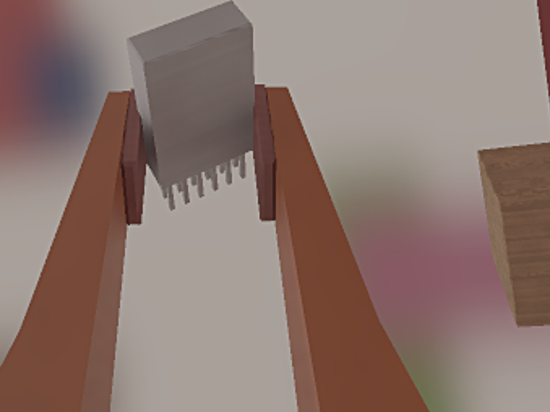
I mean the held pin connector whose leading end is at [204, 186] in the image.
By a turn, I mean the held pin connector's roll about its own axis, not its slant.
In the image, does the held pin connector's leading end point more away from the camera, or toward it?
Away

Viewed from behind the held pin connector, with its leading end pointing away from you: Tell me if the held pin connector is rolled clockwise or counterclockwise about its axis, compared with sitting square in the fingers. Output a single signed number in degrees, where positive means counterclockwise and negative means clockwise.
25

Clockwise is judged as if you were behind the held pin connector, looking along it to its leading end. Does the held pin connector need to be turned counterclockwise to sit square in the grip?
No

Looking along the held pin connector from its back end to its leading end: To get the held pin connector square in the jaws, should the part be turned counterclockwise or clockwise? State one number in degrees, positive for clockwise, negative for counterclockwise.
25
